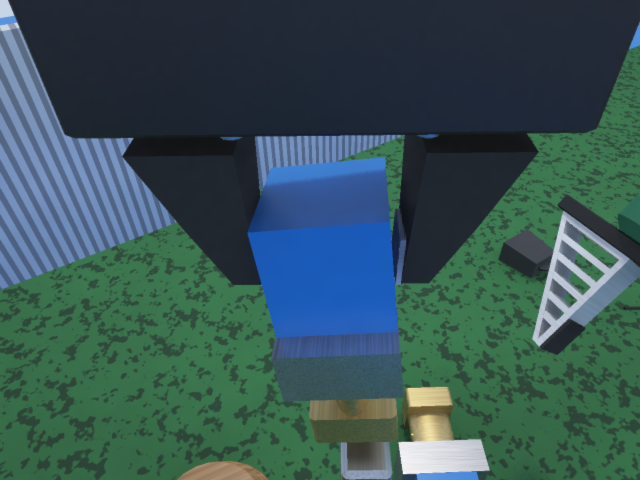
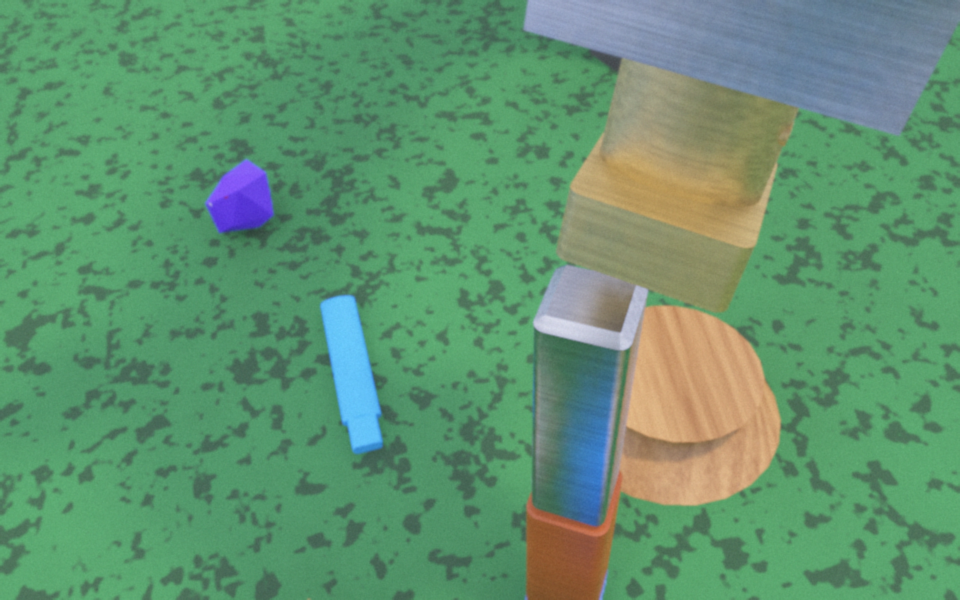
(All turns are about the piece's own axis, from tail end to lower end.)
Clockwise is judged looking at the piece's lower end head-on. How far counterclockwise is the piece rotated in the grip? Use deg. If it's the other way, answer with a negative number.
4

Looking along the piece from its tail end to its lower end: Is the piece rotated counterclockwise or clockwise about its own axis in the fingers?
Clockwise
